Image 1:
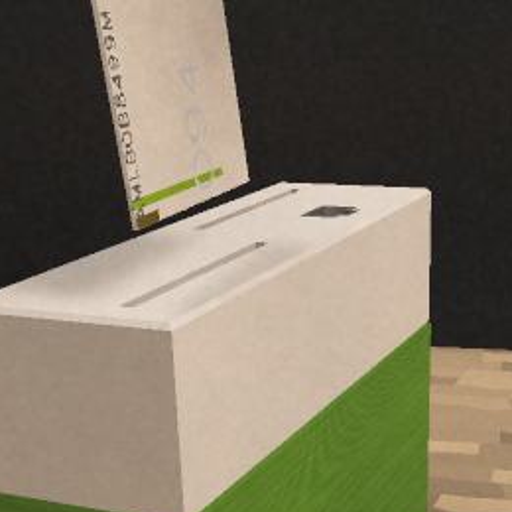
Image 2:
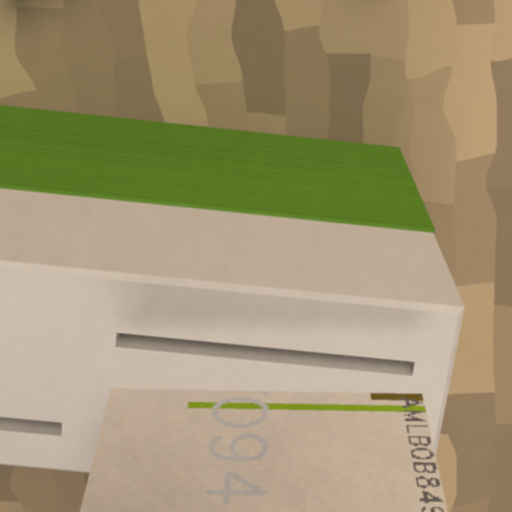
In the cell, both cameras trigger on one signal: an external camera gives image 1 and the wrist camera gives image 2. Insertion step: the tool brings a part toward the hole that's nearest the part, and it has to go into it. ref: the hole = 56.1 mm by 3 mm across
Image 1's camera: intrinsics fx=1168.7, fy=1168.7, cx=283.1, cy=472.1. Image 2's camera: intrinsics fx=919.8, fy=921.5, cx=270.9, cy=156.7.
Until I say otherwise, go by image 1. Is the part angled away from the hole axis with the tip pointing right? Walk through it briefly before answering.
Tip at (197, 203)
30 mm back along its center line: (170, 36)
If it were straight, that would be at (187, 34)
The difference has a component of 17.5 px left
At about 5.57 px/mm, that's 17.5 / 5.57 = 3.1 mm
Its rear end leans asin(3.1 / 30) = 6° that way, so its tip points right
Final answer: yes
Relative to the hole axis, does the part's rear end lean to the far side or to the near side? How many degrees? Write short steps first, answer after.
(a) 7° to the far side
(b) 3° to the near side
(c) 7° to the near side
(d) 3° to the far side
If it were straight, the part would be seen about 80° from end-on
It's seen about 83° from end-on
Its rear end leans 83 - 80 = 3° to the far side, so its tip points to the near side
Final answer: d
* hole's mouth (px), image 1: (201, 271)
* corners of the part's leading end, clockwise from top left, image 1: (136, 229), (242, 183), (246, 182), (141, 229)
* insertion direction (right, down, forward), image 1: [0.03, 0.92, 0.39]
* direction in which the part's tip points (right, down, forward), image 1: [0.14, 0.93, 0.34]
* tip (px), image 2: (266, 392)
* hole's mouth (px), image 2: (265, 354)
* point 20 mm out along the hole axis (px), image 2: (264, 416)
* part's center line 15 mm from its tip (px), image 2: (265, 453)
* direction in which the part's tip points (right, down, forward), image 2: [0.01, -0.42, 0.91]
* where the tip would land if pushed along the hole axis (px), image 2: (267, 353)
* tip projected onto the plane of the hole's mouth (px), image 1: (201, 271)
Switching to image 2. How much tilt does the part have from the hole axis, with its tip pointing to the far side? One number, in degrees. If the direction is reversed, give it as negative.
-7
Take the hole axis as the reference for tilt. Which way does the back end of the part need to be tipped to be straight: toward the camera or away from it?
The back end needs to be tipped toward the camera.
